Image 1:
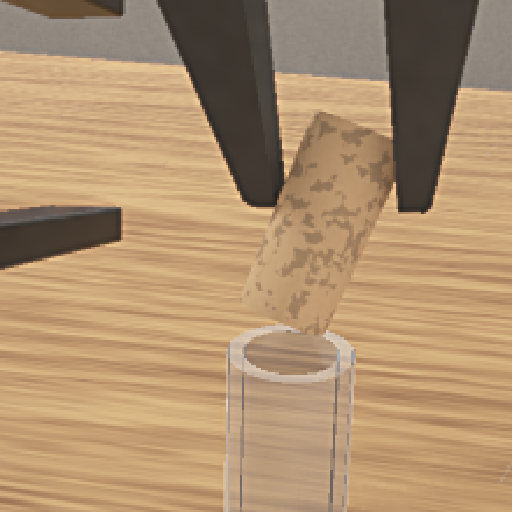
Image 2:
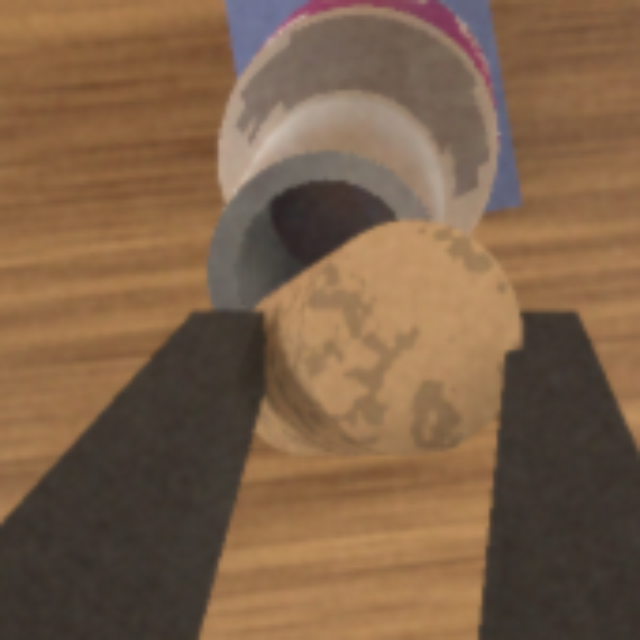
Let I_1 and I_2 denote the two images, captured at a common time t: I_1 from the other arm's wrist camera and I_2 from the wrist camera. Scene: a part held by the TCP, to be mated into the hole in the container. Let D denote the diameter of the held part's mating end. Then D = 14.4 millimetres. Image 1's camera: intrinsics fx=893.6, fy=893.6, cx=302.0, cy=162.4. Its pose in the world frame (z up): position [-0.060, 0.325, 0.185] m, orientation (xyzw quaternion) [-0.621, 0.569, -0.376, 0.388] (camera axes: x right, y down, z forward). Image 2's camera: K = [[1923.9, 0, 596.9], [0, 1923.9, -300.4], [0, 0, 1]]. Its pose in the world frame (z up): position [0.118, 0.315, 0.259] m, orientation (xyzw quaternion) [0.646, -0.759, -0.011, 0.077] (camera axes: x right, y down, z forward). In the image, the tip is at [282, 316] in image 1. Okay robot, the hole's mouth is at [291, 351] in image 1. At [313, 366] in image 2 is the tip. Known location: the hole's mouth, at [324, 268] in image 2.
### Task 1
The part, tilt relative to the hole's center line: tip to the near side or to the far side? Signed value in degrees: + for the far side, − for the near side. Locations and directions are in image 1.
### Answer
-15
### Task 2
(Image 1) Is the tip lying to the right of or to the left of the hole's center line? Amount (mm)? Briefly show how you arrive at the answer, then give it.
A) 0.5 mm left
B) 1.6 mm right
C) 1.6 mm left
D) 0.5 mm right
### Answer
Tip at [282, 316], hole at [291, 351]
Gap along the axis ≈ 8.4 mm
Pushed straight in, it lands at [280, 368]
Its miss has a component of 10.5 px left
Scale that way ≈ 6.61 px/mm
Offset = 10.5 / 6.61 = 1.6 mm
So: C
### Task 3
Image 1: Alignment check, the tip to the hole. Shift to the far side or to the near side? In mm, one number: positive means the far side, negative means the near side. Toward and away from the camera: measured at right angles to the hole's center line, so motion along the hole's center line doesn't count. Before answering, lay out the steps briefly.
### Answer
Image 1: tip at [282, 316], hole at [291, 351]
Image 2: tip at [313, 366], hole at [324, 268]
Let g be the gap along the axis, d the offset away from image 1's camera, and s the offset to the right in image 1
s ≈ -1.6 mm
In image 1 it looks 5.1 mm out along the axis: 0.9 g + 0.44 d = 5.1
In image 2 it looks 7.5 mm out along the axis: 0.23 g - 0.85 d - 0.48 s = 7.5
Solving: g = 8.4 mm, d = -5.6 mm
So: 5.6
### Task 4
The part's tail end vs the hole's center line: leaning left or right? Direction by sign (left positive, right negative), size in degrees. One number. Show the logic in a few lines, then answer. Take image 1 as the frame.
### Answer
Tip at [282, 316]
20 mm back along its center line: [335, 189]
If it were straight, that would be at [286, 184]
The difference has a component of 50.0 px right
At about 6.98 px/mm, that's 50.0 / 6.98 = 7.2 mm
Its tail end leans asin(7.2 / 20) = 21° that way, so its tip points left
So: -21
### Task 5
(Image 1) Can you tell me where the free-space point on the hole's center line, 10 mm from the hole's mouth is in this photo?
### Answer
[293, 291]
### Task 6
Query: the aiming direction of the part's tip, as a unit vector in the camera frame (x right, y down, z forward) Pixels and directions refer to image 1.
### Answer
[-0.39, 0.92, -0.01]
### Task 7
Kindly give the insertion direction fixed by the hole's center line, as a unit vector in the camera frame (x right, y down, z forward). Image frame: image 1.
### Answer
[-0.04, 0.97, 0.25]
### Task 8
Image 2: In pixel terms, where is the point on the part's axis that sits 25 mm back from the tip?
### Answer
[397, 340]
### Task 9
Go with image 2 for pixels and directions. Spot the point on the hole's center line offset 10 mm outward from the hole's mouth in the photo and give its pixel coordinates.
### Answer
[316, 297]
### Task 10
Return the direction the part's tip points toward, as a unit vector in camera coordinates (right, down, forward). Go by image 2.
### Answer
[-0.36, 0.37, 0.86]
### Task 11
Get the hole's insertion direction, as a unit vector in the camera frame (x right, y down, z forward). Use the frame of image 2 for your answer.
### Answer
[-0.07, 0.06, 1.00]
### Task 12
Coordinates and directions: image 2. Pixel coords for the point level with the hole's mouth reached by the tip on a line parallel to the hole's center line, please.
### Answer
[321, 338]
